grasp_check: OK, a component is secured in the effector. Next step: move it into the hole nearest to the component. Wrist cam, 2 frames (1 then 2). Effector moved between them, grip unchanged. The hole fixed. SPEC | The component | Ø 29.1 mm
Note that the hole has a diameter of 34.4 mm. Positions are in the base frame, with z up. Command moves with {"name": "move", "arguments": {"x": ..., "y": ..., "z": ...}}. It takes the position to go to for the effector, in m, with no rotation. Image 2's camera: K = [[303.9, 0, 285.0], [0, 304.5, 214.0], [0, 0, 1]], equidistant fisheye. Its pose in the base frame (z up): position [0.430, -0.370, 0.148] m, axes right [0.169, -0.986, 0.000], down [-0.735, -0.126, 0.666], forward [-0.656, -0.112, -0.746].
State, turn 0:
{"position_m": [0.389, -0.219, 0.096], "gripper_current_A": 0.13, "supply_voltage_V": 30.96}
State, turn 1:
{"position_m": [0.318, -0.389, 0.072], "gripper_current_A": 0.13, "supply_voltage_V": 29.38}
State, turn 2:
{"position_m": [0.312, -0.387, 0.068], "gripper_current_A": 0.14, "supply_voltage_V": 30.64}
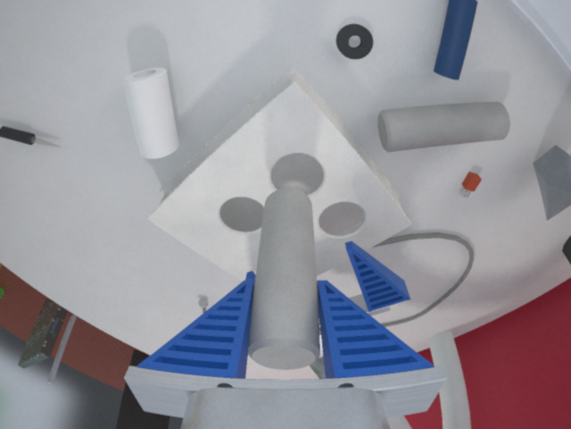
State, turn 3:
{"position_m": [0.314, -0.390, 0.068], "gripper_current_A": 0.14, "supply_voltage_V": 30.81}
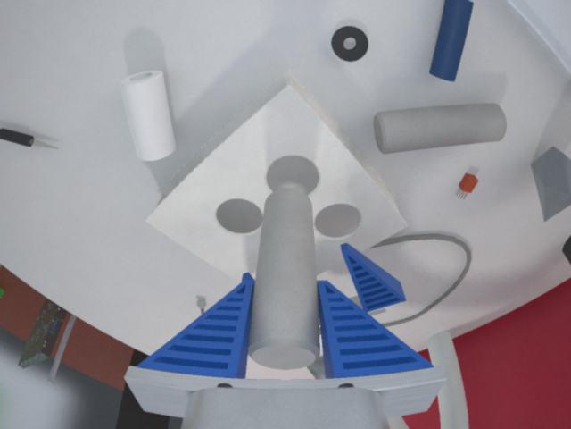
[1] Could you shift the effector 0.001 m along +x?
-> {"name": "move", "arguments": {"x": 0.315, "y": -0.390, "z": 0.068}}
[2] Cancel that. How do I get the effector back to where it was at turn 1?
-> {"name": "move", "arguments": {"x": 0.318, "y": -0.389, "z": 0.072}}
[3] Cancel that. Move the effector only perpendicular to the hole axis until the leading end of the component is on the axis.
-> {"name": "move", "arguments": {"x": 0.321, "y": -0.392, "z": 0.068}}
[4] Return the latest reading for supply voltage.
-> 30.81 V
